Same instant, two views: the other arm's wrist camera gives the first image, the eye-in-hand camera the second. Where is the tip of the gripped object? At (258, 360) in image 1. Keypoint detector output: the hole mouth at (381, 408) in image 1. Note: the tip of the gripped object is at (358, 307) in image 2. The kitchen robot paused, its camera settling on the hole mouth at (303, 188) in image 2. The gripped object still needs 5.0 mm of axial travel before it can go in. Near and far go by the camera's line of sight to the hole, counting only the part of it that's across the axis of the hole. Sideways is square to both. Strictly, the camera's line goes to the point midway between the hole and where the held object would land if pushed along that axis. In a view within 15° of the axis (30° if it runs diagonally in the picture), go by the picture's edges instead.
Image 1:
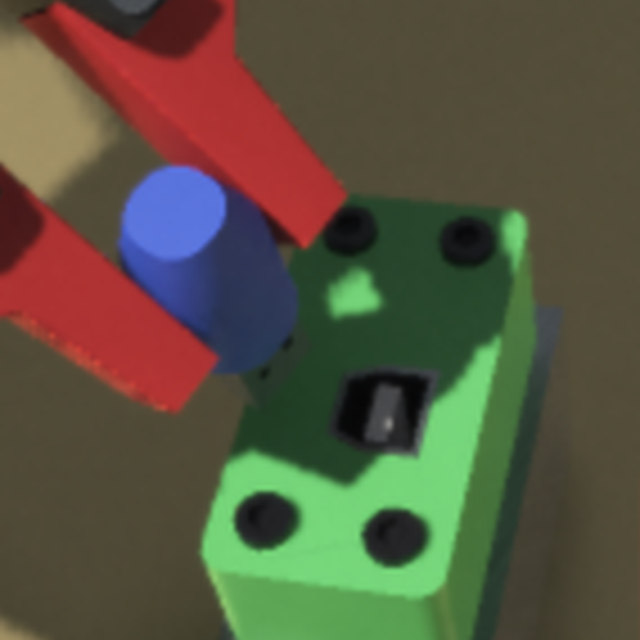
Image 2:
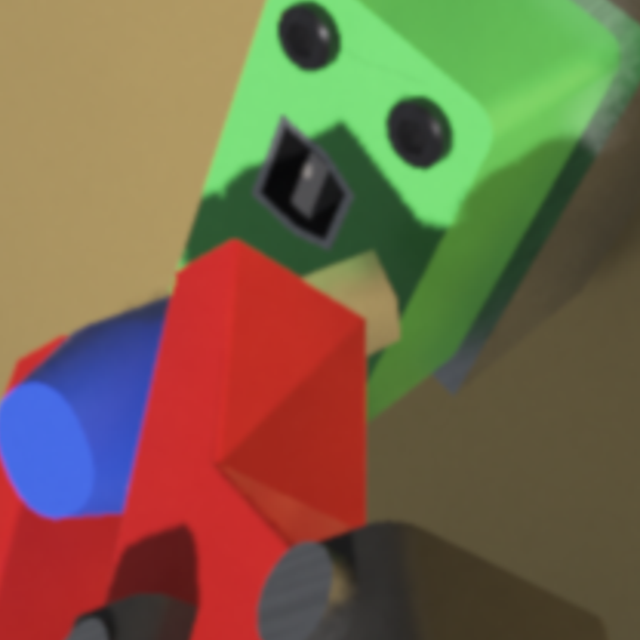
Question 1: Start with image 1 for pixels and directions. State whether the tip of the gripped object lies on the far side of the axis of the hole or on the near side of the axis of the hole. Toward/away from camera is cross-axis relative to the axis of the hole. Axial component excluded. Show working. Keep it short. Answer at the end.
Image 1: tip at (258, 360), hole at (381, 408)
Image 2: tip at (358, 307), hole at (303, 188)
Let g be the gap along the axis, d the offset away from image 1's camera, and s the offset to the right in image 1
s ≈ -10.3 mm
In image 1 it looks 7.0 mm out along the axis: 0.57 g + 0.82 d + 0.04 s = 7.0
In image 2 it looks 10.7 mm across the axis (down is positive): 0.8 d - 0.6 s = 10.7
Solving: g = 4.9 mm, d = 5.6 mm
Answer: Far side
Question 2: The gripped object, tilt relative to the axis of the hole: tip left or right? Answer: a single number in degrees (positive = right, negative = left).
5
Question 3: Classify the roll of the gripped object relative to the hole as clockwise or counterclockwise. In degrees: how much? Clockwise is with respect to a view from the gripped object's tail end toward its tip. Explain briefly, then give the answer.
Across its tip, its midline runs from (233, 393) to (283, 328)
Matched to the hole, that would run from (249, 399) to (266, 322)
So it's rolled about 26° clockwise
Answer: 26 degrees clockwise
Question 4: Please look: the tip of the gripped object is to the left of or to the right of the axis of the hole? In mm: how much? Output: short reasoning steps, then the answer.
Tip at (258, 360), hole at (381, 408)
Gap along the axis ≈ 5.0 mm
Pushed straight in, it lands at (267, 390)
Its miss has a component of 106.2 px left
Scale that way ≈ 10.27 px/mm
Offset = 106.2 / 10.27 = 10.3 mm
Answer: 10.3 mm left
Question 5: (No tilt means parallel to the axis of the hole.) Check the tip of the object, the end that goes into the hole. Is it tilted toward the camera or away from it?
Away from it
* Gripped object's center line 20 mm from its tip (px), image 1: (210, 275)
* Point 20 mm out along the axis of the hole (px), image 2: (121, 287)
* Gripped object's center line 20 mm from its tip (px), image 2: (189, 384)
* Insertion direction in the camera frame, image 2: [0.59, -0.34, 0.73]
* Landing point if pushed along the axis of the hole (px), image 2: (397, 281)
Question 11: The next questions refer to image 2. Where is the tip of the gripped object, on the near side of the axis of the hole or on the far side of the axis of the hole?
Near side
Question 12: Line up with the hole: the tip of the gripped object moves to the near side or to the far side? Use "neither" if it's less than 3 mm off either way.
Far side
